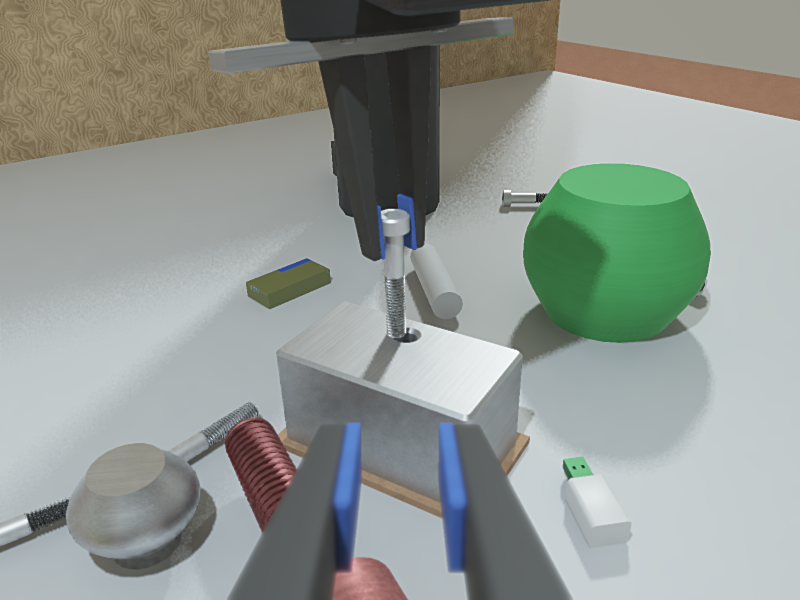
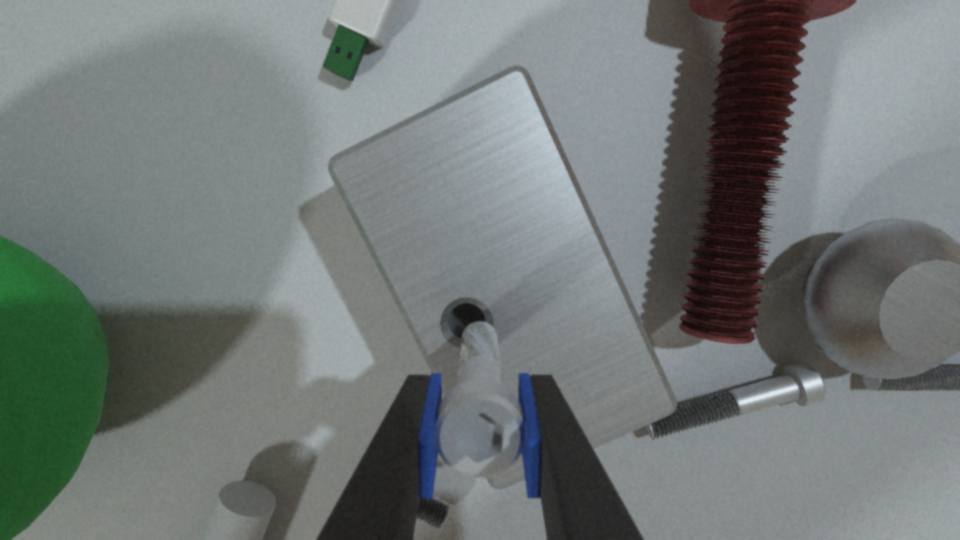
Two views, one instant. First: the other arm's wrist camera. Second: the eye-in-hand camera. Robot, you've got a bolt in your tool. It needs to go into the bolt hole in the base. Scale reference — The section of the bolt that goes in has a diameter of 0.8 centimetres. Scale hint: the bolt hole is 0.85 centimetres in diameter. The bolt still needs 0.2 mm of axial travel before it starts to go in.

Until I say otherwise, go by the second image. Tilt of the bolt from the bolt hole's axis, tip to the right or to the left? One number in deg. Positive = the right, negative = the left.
0
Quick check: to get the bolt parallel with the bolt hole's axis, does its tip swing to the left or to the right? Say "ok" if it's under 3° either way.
ok
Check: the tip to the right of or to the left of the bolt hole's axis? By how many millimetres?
right, 3 mm
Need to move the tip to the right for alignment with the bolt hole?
no
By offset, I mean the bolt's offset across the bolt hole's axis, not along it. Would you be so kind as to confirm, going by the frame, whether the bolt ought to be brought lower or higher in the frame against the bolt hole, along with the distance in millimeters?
Higher, 3 mm
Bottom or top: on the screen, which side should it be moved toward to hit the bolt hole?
top
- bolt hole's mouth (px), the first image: [406, 335]
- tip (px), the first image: [396, 333]
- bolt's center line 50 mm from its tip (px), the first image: [392, 217]
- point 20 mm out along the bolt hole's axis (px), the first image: [405, 291]
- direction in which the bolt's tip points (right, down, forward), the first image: [0.02, 0.87, 0.49]
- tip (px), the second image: [479, 337]
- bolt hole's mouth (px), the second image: [466, 323]
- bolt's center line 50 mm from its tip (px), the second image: [480, 433]
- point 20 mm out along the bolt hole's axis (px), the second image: [464, 348]
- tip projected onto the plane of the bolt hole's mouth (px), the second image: [479, 337]
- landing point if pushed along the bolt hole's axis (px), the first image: [396, 333]
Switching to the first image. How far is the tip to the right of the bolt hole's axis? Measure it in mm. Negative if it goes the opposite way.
-4
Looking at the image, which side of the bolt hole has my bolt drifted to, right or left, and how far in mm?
Left, 4 mm
